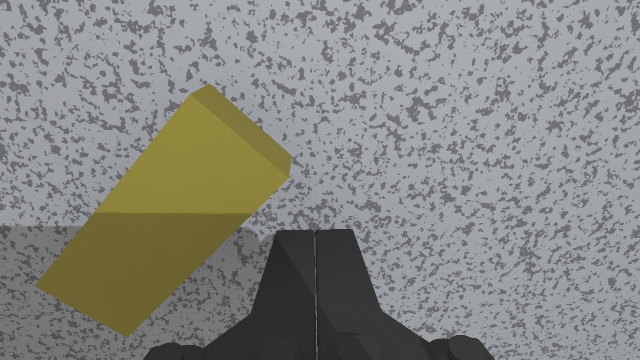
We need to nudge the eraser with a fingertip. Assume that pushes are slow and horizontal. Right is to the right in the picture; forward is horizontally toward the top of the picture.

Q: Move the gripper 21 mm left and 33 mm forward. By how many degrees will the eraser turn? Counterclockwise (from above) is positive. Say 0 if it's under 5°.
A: 41
